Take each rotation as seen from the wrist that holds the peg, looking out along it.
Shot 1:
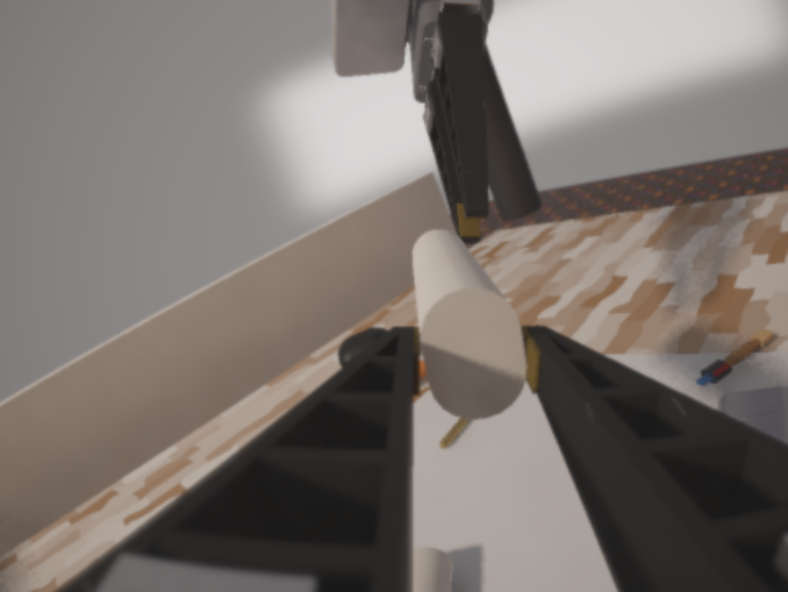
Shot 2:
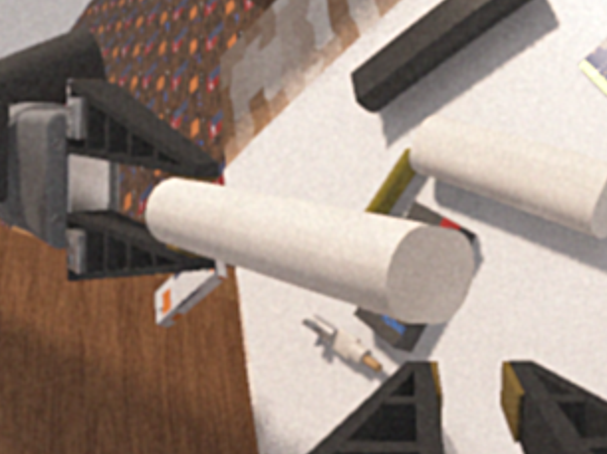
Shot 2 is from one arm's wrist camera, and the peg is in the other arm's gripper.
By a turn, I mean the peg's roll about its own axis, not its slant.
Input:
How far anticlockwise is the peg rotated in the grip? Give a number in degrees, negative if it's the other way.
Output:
10.9
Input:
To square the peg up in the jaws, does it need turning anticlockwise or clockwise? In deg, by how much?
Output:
clockwise, 10.9 degrees
